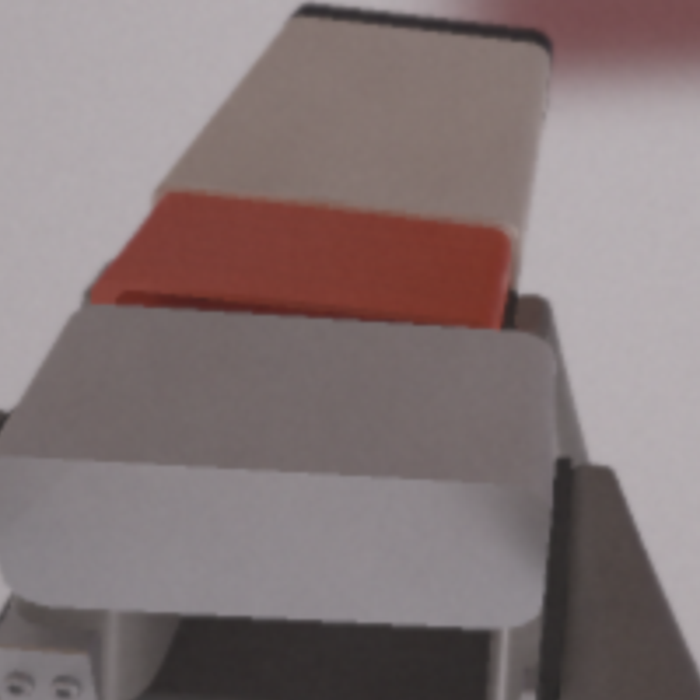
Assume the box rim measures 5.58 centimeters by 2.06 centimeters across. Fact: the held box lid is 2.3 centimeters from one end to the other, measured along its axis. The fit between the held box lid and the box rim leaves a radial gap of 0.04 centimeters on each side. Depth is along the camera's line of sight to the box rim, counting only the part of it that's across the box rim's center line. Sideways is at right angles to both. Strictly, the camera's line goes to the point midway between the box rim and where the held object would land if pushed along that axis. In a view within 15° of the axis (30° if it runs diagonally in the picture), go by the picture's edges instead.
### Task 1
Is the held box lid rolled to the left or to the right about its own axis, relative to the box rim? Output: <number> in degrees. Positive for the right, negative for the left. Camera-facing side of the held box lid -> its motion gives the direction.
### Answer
-1
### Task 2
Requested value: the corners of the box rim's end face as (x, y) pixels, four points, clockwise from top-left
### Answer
[88, 277], [497, 323], [486, 437], [101, 395]
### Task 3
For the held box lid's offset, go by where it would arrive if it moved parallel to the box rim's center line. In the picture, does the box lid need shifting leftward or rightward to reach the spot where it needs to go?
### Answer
It needs shifting leftward.
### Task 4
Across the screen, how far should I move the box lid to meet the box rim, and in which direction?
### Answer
4.2 mm to the left
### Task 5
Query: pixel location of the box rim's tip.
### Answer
[294, 360]
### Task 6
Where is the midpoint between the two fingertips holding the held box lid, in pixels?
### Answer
[294, 469]
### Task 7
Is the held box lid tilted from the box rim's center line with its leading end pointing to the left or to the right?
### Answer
left
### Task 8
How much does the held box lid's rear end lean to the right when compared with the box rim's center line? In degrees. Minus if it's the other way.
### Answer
4
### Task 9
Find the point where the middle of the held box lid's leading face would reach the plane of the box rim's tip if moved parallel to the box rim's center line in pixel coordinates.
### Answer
[341, 326]
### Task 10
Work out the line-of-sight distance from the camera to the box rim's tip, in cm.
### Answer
16.0 cm
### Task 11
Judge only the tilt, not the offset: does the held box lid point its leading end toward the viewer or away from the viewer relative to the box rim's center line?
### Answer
toward
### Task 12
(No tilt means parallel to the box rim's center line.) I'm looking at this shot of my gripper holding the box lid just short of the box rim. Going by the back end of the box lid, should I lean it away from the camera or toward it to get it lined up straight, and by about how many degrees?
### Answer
Toward the camera, 4°
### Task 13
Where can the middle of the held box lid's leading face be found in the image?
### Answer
[316, 389]
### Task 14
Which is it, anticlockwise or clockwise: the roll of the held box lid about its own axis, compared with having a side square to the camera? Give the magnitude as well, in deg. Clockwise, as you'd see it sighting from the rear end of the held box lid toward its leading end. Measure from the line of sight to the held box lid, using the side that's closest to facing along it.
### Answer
anticlockwise, 13°
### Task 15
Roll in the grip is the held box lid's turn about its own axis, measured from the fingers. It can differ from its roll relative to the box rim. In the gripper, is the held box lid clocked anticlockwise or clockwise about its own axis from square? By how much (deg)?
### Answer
0°
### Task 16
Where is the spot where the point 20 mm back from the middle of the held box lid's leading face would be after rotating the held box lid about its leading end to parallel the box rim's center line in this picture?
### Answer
[270, 510]
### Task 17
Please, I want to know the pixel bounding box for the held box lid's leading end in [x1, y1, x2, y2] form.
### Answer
[60, 300, 559, 469]
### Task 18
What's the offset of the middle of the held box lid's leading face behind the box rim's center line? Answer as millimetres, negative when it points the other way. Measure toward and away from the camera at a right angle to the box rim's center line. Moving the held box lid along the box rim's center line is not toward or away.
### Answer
-8.4
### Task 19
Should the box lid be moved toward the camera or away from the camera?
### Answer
away from the camera
